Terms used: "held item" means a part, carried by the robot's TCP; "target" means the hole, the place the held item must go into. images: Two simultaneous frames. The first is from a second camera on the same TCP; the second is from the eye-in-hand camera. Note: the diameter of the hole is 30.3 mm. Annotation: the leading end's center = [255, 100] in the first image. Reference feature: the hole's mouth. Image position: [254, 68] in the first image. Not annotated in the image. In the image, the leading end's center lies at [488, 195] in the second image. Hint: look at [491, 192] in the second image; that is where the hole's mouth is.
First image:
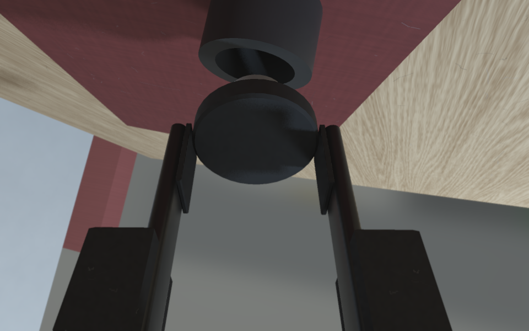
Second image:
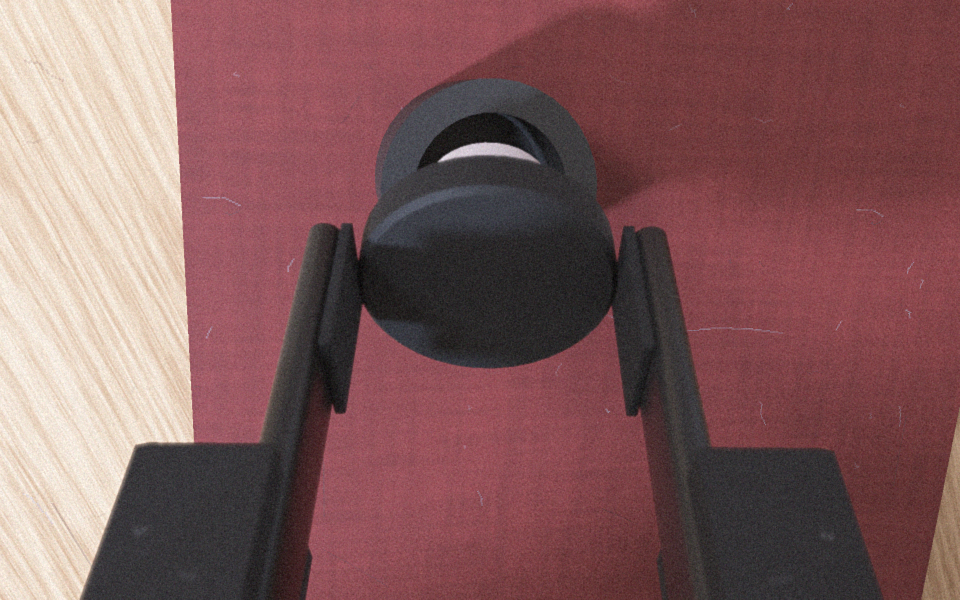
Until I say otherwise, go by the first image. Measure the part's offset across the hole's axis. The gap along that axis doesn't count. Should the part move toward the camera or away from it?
toward

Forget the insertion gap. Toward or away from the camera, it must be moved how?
Toward the camera

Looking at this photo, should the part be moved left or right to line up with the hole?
It should be moved left.

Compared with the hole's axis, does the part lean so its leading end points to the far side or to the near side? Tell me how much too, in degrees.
33° to the far side

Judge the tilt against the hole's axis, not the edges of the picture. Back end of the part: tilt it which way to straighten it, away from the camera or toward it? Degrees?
Away from the camera, 33°

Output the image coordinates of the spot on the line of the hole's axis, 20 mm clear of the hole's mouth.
[244, 119]

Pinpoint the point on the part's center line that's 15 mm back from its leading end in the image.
[255, 128]

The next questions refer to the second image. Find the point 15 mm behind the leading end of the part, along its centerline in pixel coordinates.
[487, 253]

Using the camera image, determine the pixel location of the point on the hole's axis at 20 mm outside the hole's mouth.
[512, 206]

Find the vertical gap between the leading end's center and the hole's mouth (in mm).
12

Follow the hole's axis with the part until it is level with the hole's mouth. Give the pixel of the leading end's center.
[477, 187]

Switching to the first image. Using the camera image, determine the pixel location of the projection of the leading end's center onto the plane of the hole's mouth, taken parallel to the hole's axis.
[261, 70]

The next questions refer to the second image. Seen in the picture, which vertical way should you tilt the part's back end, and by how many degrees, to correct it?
Up, 32°
